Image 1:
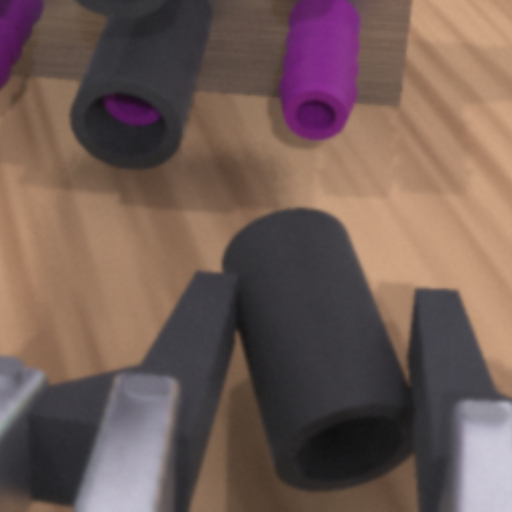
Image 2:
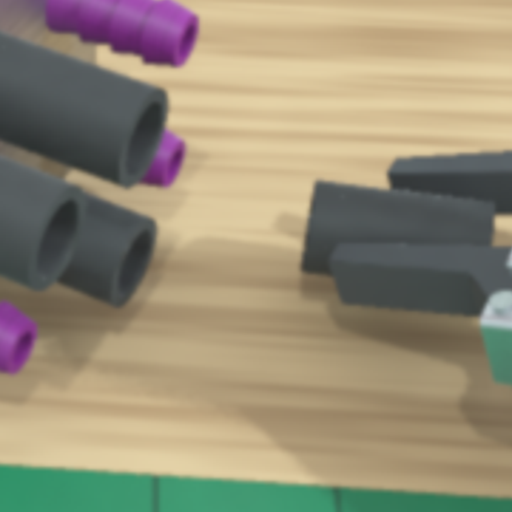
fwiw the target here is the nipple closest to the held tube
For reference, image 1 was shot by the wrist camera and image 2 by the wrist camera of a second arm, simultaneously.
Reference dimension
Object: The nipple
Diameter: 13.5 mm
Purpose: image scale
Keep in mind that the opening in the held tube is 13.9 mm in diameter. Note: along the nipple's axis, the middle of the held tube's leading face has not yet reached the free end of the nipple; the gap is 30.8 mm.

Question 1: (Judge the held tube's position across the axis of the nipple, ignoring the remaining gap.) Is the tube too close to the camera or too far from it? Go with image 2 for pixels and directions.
Too close
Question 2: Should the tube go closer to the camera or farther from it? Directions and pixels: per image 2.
Farther
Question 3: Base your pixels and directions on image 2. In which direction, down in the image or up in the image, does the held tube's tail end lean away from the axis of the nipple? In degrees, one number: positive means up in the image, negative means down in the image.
13
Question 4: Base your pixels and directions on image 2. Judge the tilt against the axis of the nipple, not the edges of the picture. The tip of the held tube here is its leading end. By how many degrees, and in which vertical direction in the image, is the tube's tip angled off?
13° down
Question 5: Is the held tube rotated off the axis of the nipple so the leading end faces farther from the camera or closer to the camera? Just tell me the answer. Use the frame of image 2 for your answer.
Closer
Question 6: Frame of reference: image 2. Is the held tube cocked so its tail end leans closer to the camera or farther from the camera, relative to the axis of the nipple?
Farther
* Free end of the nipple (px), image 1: [315, 116]
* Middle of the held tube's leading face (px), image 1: [285, 254]
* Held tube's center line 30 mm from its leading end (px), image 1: [341, 422]
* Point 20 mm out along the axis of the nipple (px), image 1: [306, 198]
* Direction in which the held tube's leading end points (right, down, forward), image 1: [-0.18, -0.52, 0.83]
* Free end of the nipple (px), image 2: [174, 164]
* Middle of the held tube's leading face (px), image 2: [307, 226]
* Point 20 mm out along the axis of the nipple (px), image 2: [262, 197]
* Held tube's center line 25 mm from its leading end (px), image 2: [435, 243]
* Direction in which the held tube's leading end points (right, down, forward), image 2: [-0.98, -0.16, 0.15]
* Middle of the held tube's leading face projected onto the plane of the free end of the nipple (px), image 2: [169, 174]
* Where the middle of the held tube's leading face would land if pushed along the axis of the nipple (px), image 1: [302, 120]
